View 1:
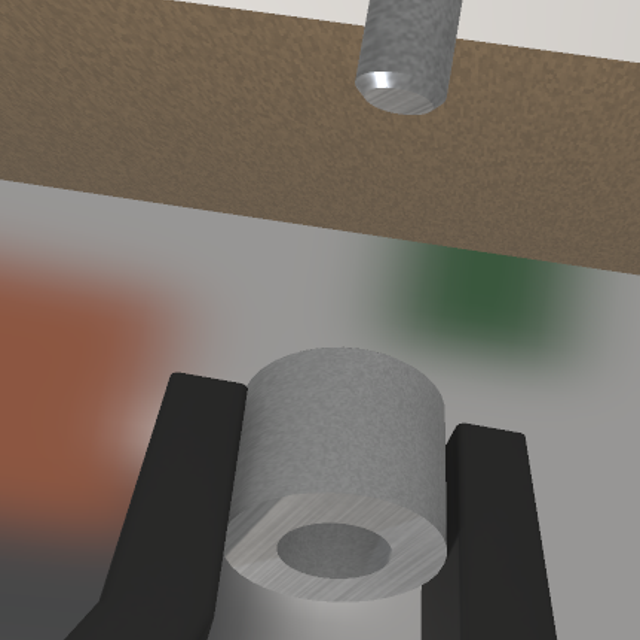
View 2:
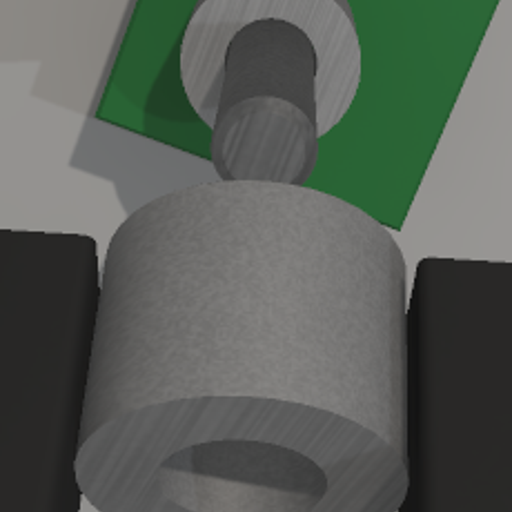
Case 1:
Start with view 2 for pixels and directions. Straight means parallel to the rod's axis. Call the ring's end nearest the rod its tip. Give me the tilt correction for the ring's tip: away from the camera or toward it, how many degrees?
Away from the camera, 34°
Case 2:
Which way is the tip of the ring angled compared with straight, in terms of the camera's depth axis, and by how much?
Toward the camera, 34°
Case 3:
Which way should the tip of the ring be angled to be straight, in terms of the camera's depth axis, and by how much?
Away from the camera, 34°
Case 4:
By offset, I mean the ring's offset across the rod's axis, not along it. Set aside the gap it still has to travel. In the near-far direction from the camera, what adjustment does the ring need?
Move it farther from the camera.
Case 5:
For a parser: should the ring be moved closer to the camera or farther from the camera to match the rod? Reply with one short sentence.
It should be moved farther from the camera.
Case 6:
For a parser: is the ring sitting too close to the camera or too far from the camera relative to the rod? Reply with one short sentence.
It is too close to the camera.
